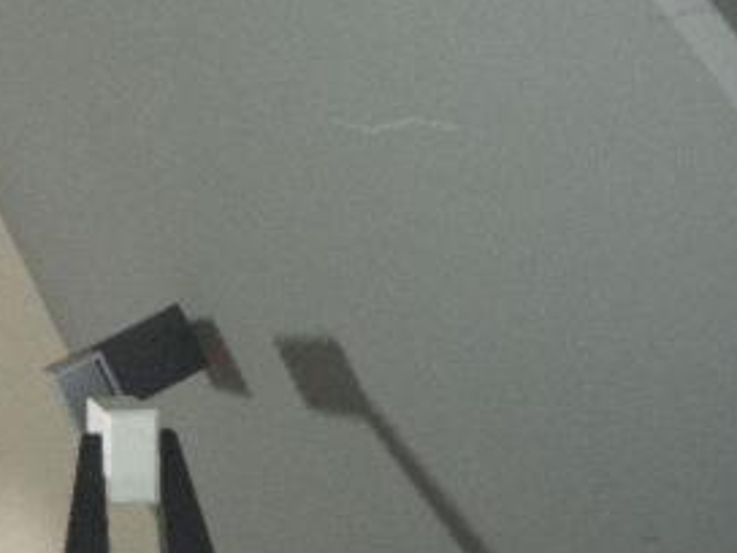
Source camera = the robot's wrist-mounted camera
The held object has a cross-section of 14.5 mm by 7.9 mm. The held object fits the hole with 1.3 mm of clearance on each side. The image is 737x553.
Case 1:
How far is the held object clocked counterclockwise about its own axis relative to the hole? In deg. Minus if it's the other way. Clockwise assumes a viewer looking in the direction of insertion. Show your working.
Across its tip, its midline runs from (92, 434) to (126, 433)
Matched to the hole, that would run from (93, 441) to (124, 426)
So it's rolled about 25° clockwise
Answer: -25
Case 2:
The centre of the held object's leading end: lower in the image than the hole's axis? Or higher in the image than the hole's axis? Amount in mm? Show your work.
Tip at (109, 434), hole at (93, 399)
Gap along the axis ≈ 38.2 mm
Pushed straight in, it lands at (91, 415)
Its miss has a component of 15.7 px down in the image
Scale that way ≈ 4.17 px/mm
Offset = 15.7 / 4.17 = 3.8 mm
Answer: lower, 3.8 mm
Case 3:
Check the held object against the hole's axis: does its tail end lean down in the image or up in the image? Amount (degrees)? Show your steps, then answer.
Tip at (109, 434)
30 mm back along its center line: (131, 456)
If it were straight, that would be at (131, 456)
The difference has a component of 0.0 px up in the image
At about 6.46 px/mm, that's 0.0 / 6.46 = 0.0 mm
Its tail end leans asin(0.0 / 30) = 0° that way
Answer: 0°
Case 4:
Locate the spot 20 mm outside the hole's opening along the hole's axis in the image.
(102, 406)
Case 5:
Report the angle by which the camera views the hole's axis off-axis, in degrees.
7°
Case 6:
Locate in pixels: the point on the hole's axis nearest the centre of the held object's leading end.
(112, 414)
